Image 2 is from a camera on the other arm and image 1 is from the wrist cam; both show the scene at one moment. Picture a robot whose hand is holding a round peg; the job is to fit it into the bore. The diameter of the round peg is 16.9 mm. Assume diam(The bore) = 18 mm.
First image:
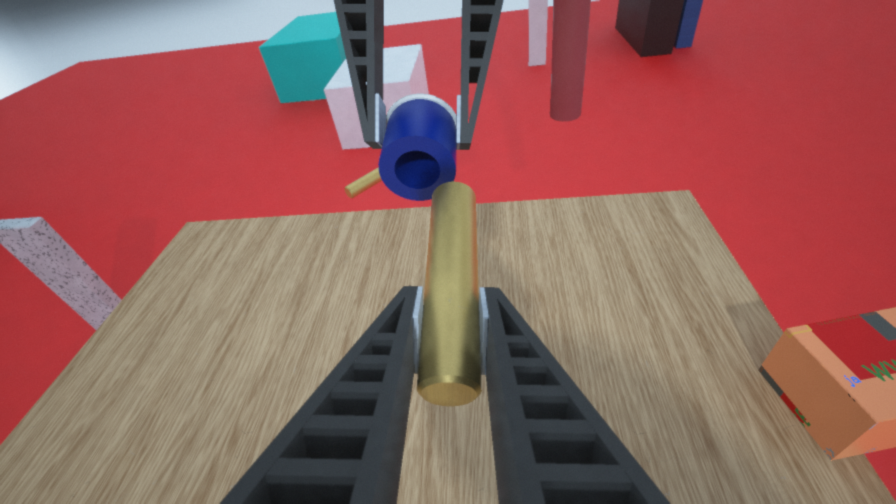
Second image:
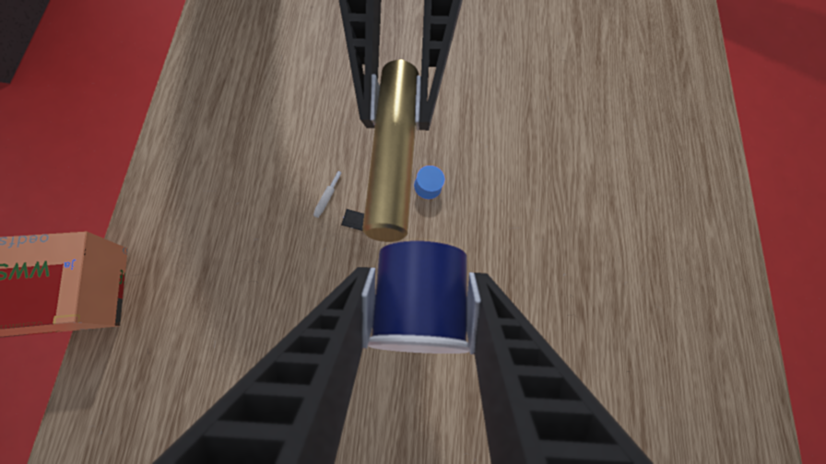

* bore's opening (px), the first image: x=417, y=170
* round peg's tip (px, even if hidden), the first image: x=453, y=197
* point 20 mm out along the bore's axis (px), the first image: x=413, y=203
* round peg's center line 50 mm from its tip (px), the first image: x=451, y=303
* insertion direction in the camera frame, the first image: [0.02, -0.72, 0.69]
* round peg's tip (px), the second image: x=384, y=235
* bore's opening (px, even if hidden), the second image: x=422, y=255
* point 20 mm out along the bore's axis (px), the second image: x=425, y=203
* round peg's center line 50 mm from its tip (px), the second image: x=395, y=124
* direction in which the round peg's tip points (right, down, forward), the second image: [-0.06, 0.92, -0.38]
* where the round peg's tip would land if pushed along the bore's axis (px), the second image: x=382, y=258
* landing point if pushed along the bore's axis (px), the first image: x=454, y=183

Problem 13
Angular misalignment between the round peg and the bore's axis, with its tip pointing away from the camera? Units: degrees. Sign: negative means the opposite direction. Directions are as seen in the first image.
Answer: -1

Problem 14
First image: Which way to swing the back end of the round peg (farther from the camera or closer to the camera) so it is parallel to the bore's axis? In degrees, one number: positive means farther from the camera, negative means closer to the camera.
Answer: -1

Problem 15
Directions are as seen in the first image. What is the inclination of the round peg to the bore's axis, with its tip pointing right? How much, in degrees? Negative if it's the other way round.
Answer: 0

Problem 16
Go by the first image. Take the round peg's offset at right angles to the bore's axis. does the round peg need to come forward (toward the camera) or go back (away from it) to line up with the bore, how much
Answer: forward, 5 mm

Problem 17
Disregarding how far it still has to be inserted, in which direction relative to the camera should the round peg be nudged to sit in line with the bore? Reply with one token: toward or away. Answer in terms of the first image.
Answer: toward
